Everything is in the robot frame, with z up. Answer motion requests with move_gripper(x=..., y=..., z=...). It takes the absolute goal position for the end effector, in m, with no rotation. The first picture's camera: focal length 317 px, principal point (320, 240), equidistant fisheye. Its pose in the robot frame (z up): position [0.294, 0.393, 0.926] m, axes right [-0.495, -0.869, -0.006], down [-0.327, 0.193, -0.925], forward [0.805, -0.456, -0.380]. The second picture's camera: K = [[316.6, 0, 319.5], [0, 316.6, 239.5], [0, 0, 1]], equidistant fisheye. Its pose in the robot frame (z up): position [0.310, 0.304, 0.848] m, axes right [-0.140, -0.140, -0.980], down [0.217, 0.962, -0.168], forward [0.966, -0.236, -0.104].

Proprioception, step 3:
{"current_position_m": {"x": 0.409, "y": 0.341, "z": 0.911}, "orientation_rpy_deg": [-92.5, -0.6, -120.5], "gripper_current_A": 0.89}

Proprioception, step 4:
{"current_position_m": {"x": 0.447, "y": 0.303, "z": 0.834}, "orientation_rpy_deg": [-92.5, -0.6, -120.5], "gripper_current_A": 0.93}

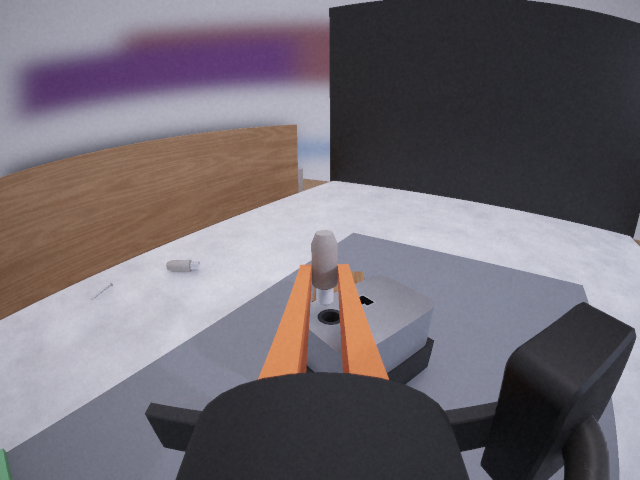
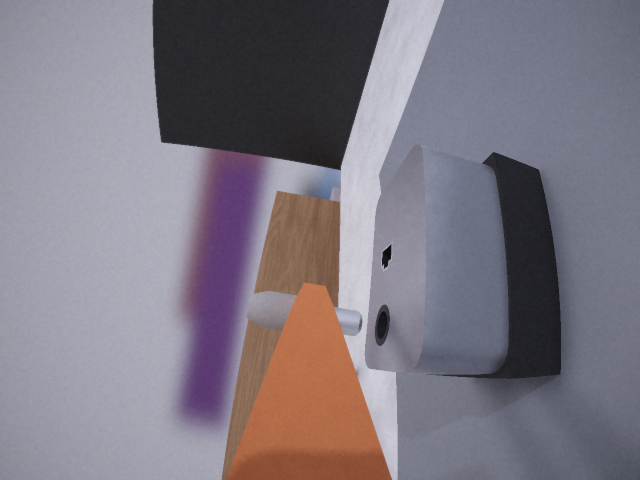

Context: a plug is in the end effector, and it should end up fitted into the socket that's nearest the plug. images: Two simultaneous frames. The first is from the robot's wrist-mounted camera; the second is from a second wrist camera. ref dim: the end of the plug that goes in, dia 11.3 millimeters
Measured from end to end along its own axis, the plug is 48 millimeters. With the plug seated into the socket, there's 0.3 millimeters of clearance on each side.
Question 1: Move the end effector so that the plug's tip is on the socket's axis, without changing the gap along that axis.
move_gripper(x=0.440, y=0.302, z=0.834)
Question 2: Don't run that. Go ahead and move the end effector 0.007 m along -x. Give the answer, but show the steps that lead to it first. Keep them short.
Now at {"x": 0.447, "y": 0.303, "z": 0.834}
Move by {"x": -0.007, "y": 0.000, "z": 0.000}
x: 0.447 - 0.007 = 0.440
y: 0.303 + 0.000 = 0.303
z: 0.834 + 0.000 = 0.834
Answer: move_gripper(x=0.440, y=0.303, z=0.834)
